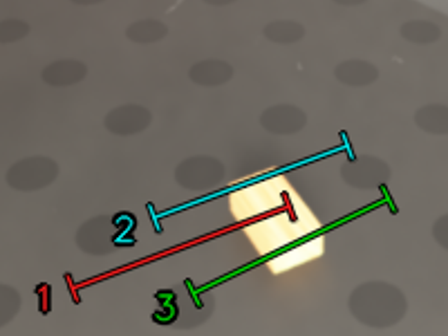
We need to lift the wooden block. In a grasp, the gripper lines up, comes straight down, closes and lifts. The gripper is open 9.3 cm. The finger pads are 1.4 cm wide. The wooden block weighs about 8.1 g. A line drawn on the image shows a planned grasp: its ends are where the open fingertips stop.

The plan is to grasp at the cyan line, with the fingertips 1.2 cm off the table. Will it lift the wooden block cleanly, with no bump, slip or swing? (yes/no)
yes
